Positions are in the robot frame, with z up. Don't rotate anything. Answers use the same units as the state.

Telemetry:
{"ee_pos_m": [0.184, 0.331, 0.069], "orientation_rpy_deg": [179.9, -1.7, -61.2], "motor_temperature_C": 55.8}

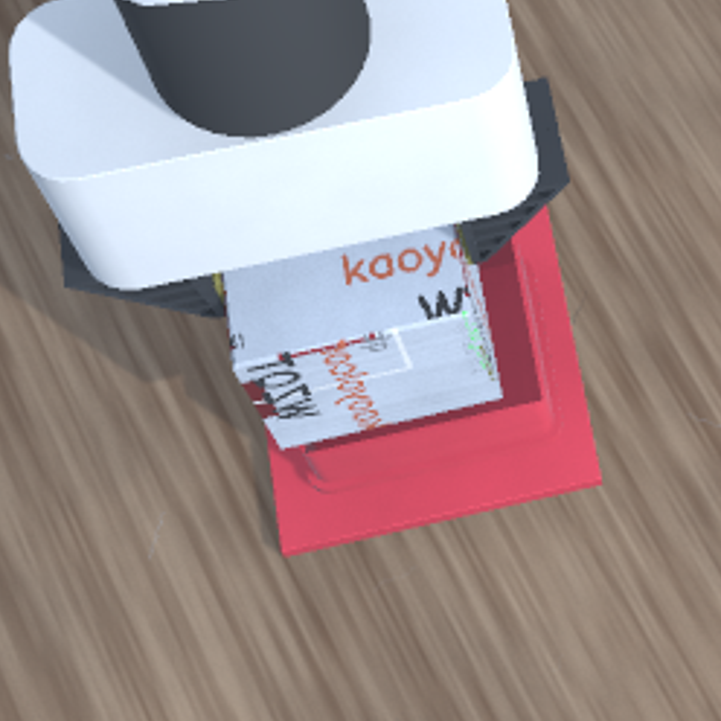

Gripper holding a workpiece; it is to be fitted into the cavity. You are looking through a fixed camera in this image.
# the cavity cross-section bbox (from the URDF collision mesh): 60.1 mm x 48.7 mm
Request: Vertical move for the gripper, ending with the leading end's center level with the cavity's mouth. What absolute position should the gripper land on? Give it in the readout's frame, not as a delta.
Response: [0.184, 0.331, 0.065]
